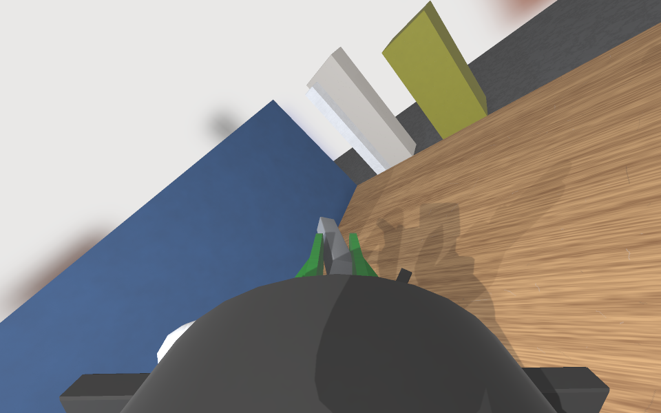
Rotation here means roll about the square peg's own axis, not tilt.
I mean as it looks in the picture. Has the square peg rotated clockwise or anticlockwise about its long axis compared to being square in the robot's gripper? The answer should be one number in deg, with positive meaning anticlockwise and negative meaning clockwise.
-15.0
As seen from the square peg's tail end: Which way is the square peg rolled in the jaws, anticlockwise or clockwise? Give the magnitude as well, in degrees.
Clockwise, 15.0°
